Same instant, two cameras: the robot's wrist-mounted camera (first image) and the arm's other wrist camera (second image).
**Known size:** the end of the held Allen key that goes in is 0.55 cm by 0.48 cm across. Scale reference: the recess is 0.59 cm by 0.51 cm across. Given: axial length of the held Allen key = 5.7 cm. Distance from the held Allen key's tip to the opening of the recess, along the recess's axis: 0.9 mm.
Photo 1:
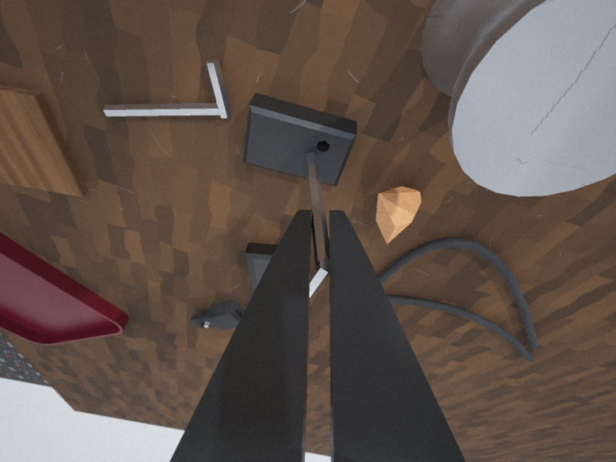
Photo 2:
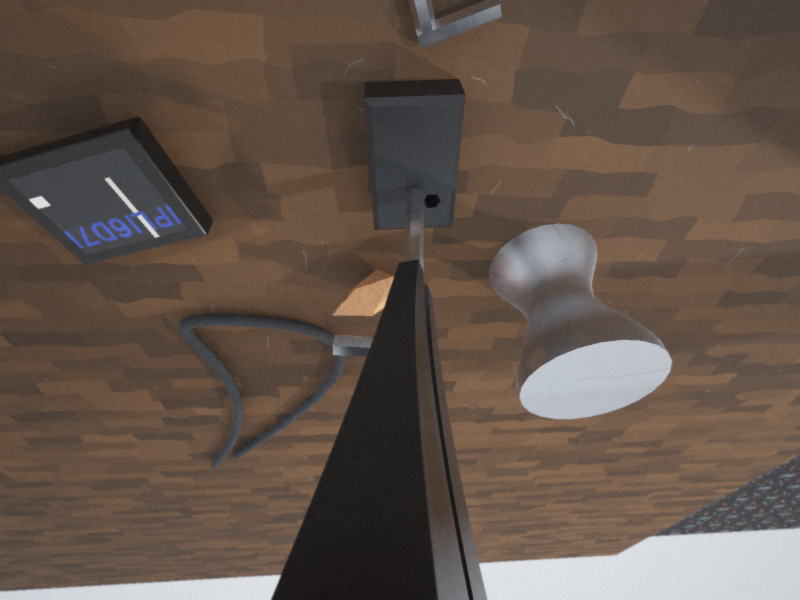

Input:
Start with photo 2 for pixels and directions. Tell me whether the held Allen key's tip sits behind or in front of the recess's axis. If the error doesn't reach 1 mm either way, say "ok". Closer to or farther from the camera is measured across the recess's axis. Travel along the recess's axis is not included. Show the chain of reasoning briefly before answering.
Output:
Photo 2: tip at (415, 193), recess at (431, 201)
Photo 1: tip at (310, 156), recess at (323, 146)
Let g be the gap along the axis, d the offset away from photo 2's camera, and s the offset to the right in photo 2
s ≈ -4.6 mm
In photo 2 it looks -3.4 mm out along the axis: 0.56 g + 0.83 d + 0.02 s = -3.4
In photo 1 it looks -4.6 mm across the axis (right is positive): 1.0 d - 0.01 s = -4.6
Solving: g = 1.0 mm, d = -4.6 mm
Answer: in front
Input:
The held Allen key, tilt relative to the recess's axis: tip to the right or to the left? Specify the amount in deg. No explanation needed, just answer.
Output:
8° right
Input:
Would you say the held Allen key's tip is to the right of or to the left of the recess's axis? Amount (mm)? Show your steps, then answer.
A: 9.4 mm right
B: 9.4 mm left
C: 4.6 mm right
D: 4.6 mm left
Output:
Tip at (415, 193), recess at (431, 201)
Gap along the axis ≈ 0.9 mm
Pushed straight in, it lands at (415, 191)
Its miss has a component of 14.4 px to the left
Scale that way ≈ 3.11 px/mm
Offset = 14.4 / 3.11 = 4.6 mm
Answer: D
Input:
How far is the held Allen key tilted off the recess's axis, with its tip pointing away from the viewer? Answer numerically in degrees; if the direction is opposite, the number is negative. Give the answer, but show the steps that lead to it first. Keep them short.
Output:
If it were straight, the held Allen key would be seen about 33° from end-on
It's seen about 44° from end-on
Its tail end leans 44 - 33 = 11° away from the viewer, so its tip points toward the viewer
Answer: -11
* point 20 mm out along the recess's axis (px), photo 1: (319, 175)
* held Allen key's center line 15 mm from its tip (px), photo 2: (414, 229)
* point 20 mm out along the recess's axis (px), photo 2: (439, 239)
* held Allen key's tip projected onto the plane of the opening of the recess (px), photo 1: (311, 154)
